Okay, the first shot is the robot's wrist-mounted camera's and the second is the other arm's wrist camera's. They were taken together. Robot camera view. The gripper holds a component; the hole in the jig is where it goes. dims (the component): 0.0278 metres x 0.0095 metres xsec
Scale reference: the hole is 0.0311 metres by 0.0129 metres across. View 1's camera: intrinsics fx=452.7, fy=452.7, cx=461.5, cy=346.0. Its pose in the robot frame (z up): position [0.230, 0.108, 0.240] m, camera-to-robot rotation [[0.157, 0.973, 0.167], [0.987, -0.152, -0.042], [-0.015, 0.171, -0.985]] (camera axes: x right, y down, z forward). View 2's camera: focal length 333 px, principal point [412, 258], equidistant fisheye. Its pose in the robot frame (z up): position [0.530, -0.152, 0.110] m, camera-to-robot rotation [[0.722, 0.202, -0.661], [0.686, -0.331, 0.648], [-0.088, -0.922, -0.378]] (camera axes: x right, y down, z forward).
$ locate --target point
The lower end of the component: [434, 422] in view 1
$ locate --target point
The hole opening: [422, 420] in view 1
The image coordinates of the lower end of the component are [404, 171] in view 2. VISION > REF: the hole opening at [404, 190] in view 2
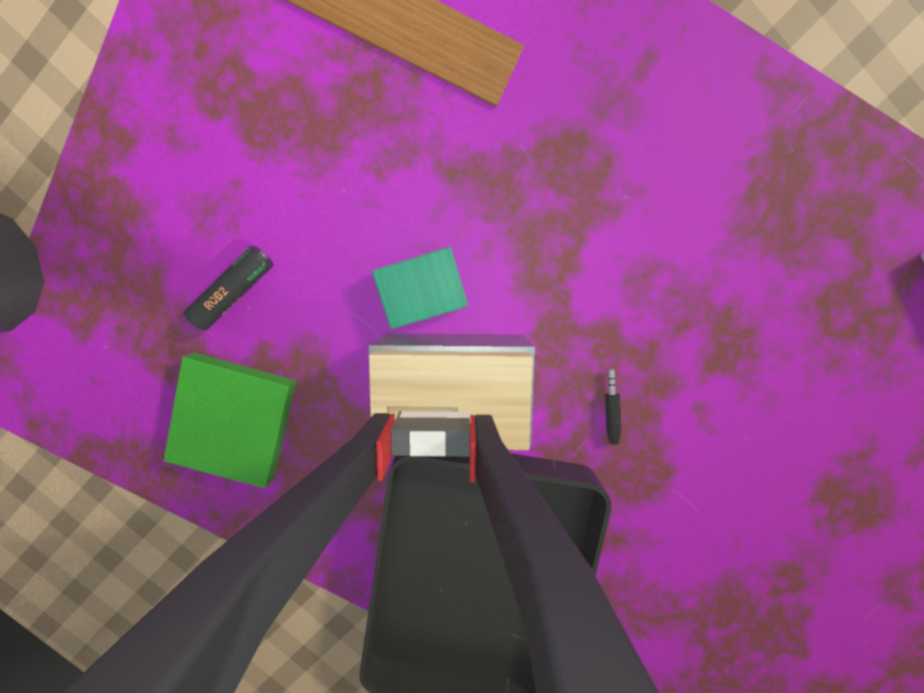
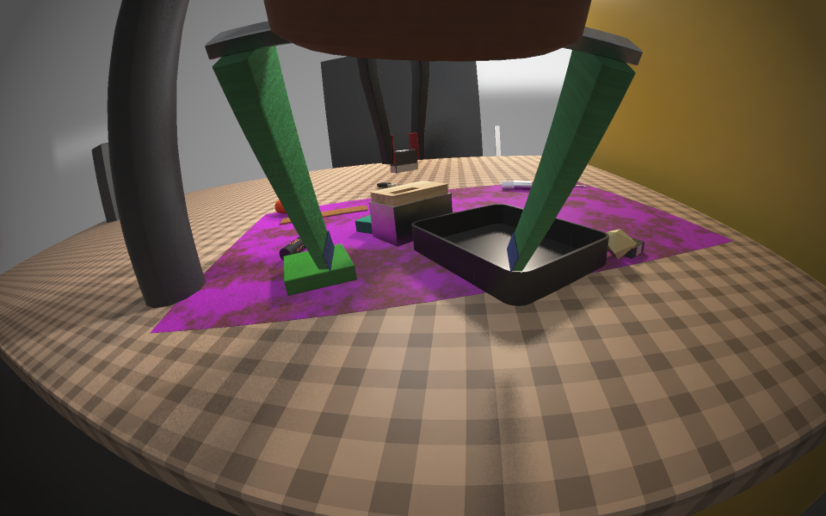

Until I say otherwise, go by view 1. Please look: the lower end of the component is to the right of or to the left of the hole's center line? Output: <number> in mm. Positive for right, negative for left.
5.0
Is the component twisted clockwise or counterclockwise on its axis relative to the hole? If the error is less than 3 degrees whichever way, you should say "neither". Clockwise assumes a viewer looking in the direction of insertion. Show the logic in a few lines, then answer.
Across its leading end, its midline runs from [399, 422] to [469, 423]
Matched to the hole, that would run from [399, 422] to [469, 423]
So it's rolled about 0°
So: neither
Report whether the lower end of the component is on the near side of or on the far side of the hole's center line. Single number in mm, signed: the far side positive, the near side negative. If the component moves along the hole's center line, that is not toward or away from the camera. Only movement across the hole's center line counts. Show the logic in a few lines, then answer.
View 1: leading end at [434, 422], hole at [422, 420]
View 2: leading end at [404, 171], hole at [404, 190]
Let g be the gap along the axis, d the offset away from view 1's camera, and s the offset to the right in view 1
s ≈ 5.0 mm
In view 1 it looks -0.5 mm out along the axis: 0.34 g + 0.94 d - 0.03 s = -0.5
In view 2 it looks 19.7 mm out along the axis: 0.98 g - 0.17 d + 0.06 s = 19.7
Solving: g = 18.6 mm, d = -7.1 mm
So: -7.1
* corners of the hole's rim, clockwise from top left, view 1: [386, 406], [458, 406], [457, 435], [387, 434]
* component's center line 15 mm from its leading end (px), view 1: [431, 437]
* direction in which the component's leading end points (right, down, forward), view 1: [0.00, -0.18, 0.98]
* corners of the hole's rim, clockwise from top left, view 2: [387, 192], [412, 187], [420, 188], [395, 194]
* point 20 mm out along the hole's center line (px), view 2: [402, 170]
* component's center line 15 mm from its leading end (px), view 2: [403, 156]
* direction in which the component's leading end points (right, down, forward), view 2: [0.07, 0.92, 0.38]
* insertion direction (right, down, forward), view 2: [0.09, 0.92, 0.38]
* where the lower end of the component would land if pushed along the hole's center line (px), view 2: [406, 188]
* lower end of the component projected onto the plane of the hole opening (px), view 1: [437, 408]
